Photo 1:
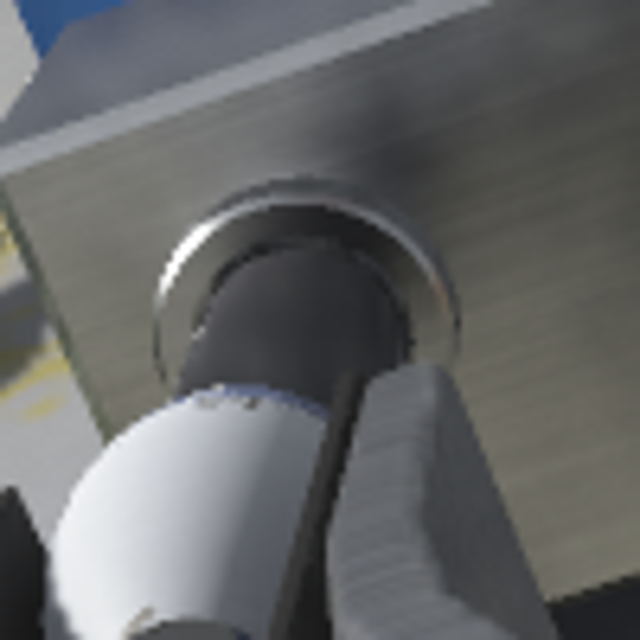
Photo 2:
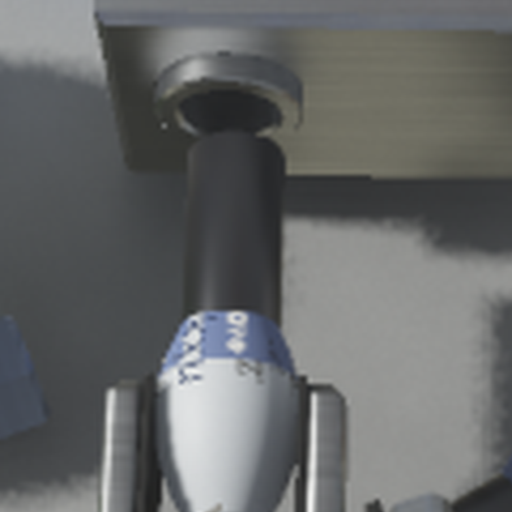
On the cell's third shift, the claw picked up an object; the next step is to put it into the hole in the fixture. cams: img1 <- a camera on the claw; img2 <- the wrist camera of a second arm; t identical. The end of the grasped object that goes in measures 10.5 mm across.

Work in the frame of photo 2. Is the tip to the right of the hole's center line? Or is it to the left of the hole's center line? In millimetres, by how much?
1.0 mm right
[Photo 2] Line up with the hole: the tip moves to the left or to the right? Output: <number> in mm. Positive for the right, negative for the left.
-1.0
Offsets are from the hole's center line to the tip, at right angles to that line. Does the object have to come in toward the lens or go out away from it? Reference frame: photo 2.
out
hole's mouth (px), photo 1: [303, 341]
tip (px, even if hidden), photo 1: [302, 344]
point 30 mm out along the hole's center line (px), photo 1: [232, 570]
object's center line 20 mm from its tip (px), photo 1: [258, 492]
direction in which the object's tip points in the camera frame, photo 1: [0.01, -0.35, 0.94]
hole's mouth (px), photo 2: [229, 116]
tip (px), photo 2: [236, 153]
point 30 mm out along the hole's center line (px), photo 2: [219, 370]
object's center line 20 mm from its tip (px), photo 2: [231, 323]
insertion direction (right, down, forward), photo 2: [0.02, -0.95, 0.30]
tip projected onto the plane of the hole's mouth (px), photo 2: [238, 110]
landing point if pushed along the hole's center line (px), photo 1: [312, 310]
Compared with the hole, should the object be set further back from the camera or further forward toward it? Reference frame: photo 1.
Further back
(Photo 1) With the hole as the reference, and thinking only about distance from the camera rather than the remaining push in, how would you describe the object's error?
Closer to the camera than the target
